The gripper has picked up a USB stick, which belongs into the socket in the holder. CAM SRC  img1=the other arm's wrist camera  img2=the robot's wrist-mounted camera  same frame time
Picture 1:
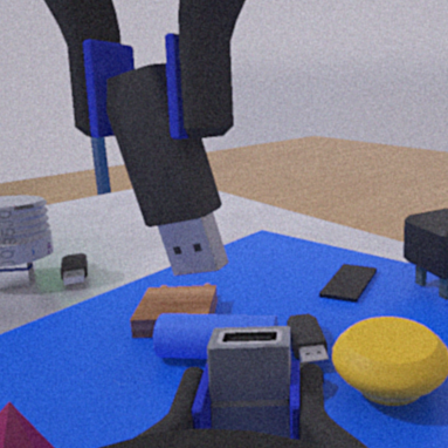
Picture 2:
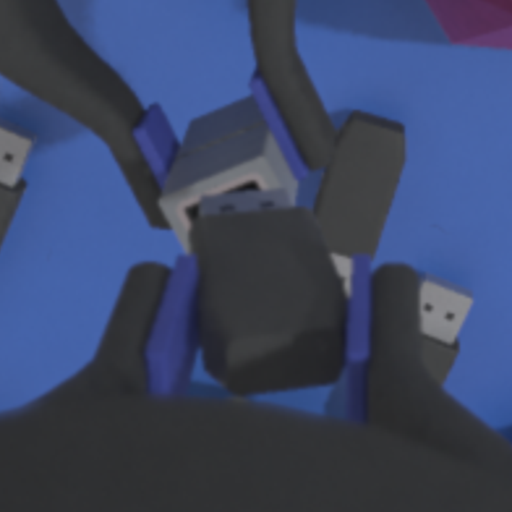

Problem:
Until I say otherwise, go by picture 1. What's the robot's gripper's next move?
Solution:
Tilt the USB stick's rear end 14° to the right, pivoting on its tip. Twist it 24° anticlockwise, as seen from its rear end. Shift the USB stick 10.1 mm to the right and 5.9 mm away from the viewer. Then push it straight in.
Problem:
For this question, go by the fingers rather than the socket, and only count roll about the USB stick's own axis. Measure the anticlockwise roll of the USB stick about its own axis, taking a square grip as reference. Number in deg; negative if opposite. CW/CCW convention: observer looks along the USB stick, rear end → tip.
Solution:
+1
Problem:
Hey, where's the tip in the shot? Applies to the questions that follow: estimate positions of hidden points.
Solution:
[201, 269]
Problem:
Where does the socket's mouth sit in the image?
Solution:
[250, 336]
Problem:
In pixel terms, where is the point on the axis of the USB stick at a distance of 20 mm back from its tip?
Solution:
[172, 180]
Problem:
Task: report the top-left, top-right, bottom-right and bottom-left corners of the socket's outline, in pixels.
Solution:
[224, 332], [277, 331], [276, 341], [221, 342]
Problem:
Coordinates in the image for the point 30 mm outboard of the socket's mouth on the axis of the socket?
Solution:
[245, 212]
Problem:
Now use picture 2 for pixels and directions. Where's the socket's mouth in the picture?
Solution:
[226, 207]
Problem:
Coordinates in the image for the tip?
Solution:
[243, 206]
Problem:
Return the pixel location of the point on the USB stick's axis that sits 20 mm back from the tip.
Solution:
[259, 267]
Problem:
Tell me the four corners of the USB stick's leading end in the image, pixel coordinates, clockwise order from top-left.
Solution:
[199, 194], [286, 187], [286, 217], [200, 225]
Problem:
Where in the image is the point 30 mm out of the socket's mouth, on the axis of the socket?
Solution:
[195, 318]
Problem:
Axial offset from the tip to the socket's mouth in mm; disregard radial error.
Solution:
19.1 mm
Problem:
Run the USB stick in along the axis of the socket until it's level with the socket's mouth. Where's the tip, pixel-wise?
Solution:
[258, 146]
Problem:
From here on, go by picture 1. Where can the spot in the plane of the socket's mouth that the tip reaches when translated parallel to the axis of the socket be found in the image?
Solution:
[205, 352]
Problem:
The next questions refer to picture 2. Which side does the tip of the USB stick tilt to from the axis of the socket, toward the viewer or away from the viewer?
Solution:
away
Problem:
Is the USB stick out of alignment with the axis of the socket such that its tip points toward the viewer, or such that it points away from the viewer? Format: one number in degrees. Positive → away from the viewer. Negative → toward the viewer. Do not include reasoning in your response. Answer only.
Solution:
+10
